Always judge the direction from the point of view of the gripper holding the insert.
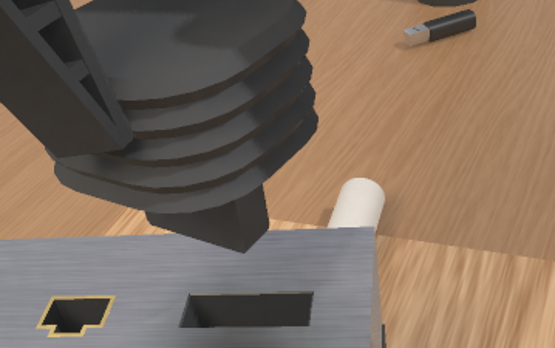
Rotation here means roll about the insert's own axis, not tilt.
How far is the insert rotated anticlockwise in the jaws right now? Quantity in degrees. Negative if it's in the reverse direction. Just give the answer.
-11
